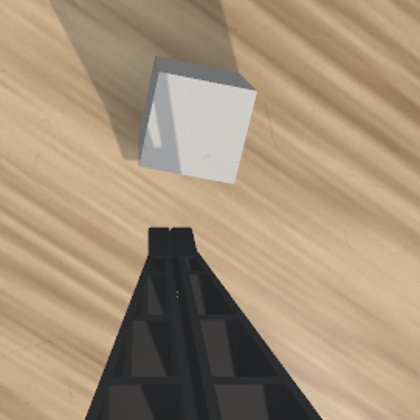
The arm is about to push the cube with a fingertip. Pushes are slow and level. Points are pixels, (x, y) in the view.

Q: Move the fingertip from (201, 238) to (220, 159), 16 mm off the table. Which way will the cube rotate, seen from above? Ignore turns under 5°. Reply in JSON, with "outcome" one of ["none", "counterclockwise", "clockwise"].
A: {"outcome": "counterclockwise"}
